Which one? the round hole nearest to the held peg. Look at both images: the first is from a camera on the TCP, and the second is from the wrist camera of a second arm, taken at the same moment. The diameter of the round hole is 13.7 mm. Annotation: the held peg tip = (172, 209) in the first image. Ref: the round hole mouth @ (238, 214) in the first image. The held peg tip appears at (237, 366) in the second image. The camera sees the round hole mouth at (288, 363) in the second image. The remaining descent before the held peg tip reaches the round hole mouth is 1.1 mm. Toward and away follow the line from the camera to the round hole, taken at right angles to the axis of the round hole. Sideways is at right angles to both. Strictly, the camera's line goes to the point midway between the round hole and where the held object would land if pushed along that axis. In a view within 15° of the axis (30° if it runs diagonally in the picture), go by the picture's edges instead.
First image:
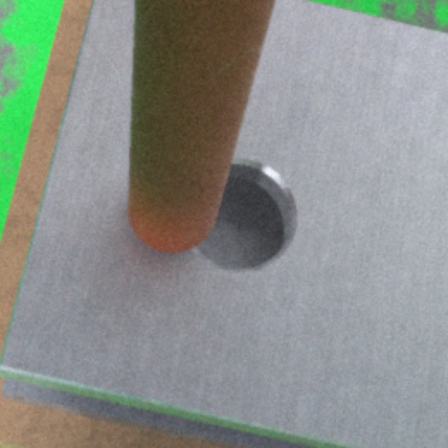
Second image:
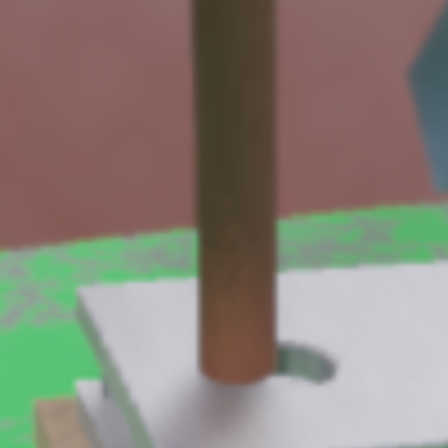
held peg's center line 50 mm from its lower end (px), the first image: (199, 29)
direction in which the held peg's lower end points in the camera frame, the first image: [-0.05, 0.31, 0.95]
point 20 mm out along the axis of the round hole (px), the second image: (297, 230)

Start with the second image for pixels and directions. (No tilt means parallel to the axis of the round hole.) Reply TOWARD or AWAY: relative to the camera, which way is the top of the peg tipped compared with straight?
TOWARD

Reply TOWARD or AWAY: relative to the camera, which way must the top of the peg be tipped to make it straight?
AWAY
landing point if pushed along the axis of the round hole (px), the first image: (171, 212)
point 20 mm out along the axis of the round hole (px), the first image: (266, 158)

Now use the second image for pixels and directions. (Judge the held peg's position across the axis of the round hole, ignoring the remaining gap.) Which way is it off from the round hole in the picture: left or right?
Left

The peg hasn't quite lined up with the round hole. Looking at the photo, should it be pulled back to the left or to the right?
It should be pulled back to the right.
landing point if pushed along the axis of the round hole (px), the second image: (237, 373)
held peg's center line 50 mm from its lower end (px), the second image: (233, 12)

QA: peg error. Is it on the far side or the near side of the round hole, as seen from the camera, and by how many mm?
Near side, 4.3 mm

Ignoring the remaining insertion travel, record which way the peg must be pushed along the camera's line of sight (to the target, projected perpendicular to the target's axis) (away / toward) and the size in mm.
Away, 4.3 mm

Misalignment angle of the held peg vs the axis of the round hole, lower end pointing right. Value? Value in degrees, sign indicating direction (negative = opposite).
2.7

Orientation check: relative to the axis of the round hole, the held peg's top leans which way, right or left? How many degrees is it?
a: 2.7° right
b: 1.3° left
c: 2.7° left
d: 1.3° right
c

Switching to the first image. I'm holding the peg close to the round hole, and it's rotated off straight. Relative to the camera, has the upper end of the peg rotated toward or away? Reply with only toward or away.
toward

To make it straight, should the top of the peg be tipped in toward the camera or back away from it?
It should be tipped 1.6 degrees back away from the camera.
